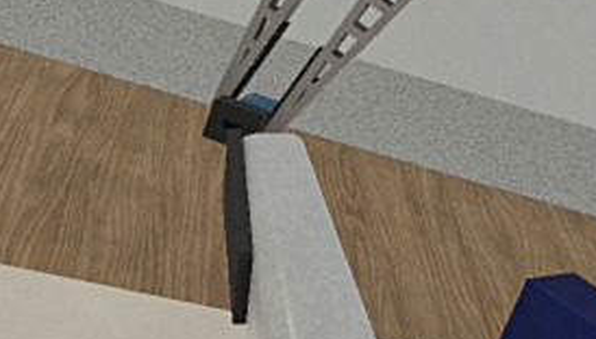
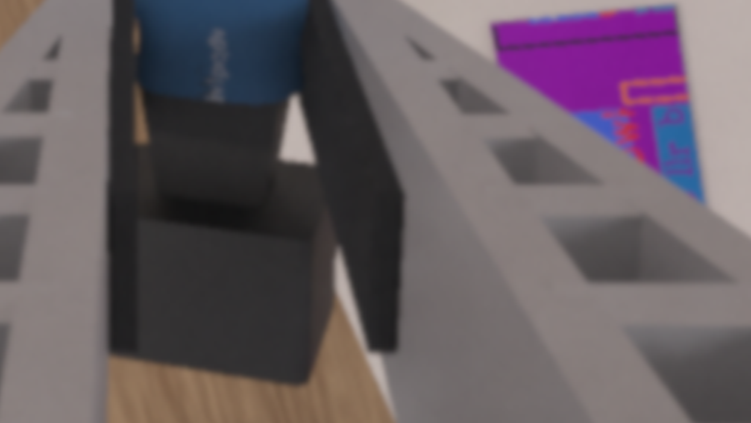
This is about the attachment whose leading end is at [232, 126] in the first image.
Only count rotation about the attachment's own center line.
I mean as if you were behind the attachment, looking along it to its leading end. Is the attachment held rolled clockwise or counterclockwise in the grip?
clockwise

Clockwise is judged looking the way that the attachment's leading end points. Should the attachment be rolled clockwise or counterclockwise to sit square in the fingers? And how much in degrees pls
counterclockwise, 16.4 degrees
